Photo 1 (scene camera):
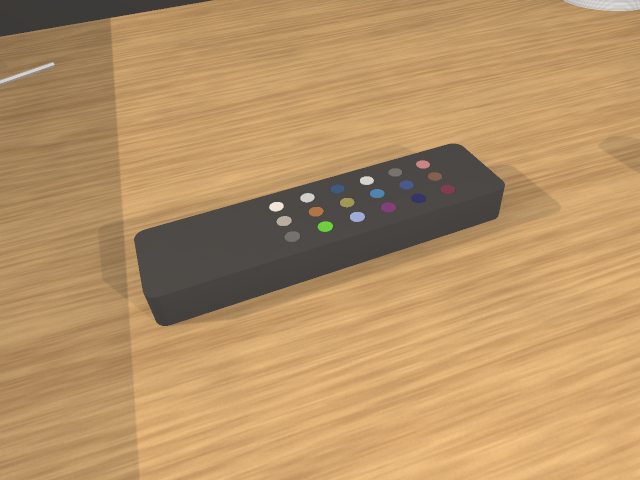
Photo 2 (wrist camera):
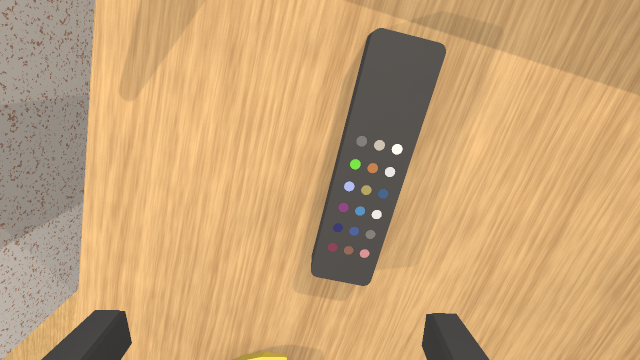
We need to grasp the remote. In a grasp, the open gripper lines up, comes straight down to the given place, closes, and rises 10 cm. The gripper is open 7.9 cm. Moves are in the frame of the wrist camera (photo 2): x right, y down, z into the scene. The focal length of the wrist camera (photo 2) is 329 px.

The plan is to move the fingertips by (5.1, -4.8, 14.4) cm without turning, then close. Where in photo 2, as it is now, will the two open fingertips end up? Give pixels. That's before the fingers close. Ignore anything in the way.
(320, 168) and (431, 169)

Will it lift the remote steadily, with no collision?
Yes.
